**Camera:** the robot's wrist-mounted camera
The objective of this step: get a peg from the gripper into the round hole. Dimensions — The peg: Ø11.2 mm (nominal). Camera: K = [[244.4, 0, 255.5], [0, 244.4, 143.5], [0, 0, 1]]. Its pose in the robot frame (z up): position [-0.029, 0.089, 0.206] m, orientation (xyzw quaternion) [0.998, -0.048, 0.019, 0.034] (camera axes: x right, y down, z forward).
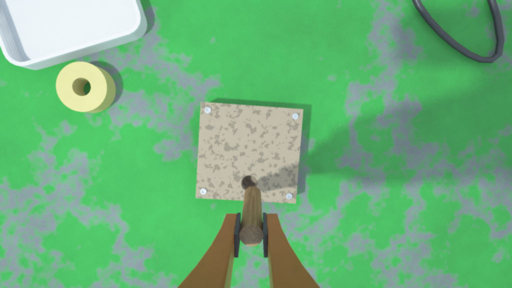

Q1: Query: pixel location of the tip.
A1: (252, 194)

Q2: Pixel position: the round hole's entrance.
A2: (249, 183)

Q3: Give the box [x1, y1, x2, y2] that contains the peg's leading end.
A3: [244, 186, 261, 201]

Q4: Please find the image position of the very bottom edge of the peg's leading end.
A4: (252, 201)

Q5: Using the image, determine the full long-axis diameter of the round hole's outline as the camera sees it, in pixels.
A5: 16

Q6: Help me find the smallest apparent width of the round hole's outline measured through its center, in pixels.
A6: 16

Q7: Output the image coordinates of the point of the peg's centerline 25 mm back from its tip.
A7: (252, 211)

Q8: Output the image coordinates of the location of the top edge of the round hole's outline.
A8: (249, 175)

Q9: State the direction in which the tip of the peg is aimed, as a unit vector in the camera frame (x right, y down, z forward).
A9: [0.00, -0.18, 0.98]

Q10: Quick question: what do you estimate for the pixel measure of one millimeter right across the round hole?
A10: 1.4

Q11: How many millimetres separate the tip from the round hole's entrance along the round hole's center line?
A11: Unclear from nearly end-on: about 0 to 18 mm. A look from the side would help.

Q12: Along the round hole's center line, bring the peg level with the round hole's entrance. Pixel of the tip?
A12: (252, 188)

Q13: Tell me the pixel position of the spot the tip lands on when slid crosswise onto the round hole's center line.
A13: (249, 188)

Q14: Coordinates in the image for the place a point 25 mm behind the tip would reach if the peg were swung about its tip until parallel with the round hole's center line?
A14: (253, 205)

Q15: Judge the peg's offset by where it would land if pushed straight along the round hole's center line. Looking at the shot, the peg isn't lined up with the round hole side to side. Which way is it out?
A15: Right

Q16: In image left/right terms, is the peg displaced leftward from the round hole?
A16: No

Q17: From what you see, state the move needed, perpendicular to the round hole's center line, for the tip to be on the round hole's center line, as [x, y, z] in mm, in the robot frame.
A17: [-1.5, 4.0, 0.0]

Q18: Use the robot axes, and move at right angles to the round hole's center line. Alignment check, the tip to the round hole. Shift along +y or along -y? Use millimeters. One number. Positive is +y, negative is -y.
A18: 4.0

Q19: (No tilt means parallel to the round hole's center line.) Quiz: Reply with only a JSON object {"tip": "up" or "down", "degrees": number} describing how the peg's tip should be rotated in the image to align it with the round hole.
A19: {"tip": "down", "degrees": 7}

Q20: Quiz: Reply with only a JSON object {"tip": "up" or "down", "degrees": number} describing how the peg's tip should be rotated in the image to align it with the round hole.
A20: {"tip": "down", "degrees": 7}

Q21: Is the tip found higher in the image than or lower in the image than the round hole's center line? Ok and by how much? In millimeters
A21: 3.8 mm lower

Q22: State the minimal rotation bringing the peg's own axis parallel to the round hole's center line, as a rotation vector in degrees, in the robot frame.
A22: [-7, 3, 0]

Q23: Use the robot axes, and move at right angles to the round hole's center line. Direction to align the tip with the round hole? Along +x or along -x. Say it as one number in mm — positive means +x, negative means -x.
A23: -1.5
